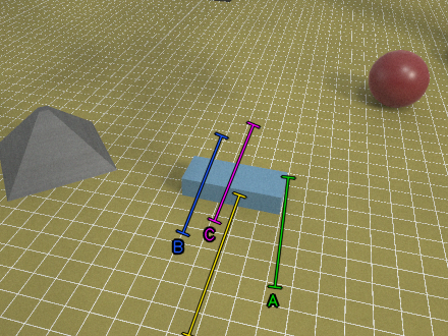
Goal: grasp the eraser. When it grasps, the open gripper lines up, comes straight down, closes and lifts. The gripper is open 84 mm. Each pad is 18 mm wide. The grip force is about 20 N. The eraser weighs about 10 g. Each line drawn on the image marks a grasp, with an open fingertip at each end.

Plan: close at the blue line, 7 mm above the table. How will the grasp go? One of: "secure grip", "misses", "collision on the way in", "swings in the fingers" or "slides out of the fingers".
secure grip
